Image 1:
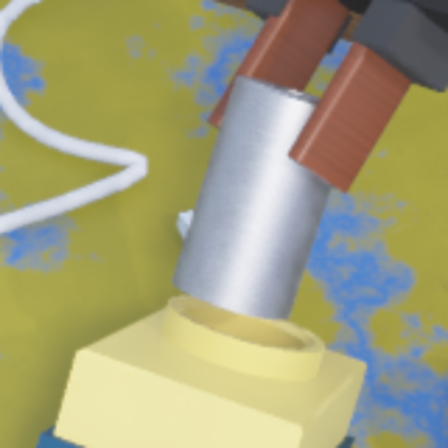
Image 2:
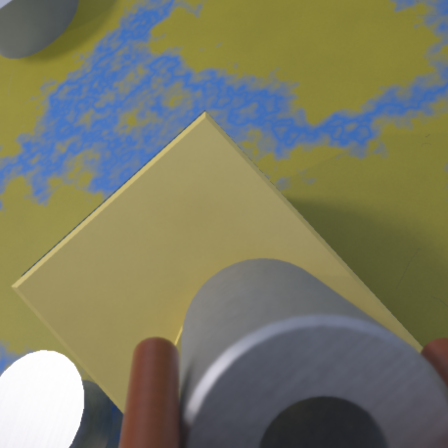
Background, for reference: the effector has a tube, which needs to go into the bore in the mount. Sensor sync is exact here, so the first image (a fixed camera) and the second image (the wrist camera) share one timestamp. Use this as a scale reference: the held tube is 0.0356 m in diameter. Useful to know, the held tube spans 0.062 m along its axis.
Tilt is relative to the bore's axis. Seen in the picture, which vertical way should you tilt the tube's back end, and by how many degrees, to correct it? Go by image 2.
Up, 2°

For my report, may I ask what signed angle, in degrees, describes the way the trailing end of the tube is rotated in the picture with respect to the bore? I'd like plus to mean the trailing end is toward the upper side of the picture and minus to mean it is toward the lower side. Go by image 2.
-2°

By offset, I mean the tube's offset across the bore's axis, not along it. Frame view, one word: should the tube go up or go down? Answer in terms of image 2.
down

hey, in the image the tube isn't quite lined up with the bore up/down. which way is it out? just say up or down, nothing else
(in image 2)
up

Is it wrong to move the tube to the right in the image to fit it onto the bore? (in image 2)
No

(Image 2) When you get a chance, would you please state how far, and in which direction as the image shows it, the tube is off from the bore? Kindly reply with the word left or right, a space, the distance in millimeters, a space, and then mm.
left 3.4 mm

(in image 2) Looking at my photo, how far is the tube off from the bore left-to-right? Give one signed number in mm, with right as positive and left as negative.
-3.4 mm
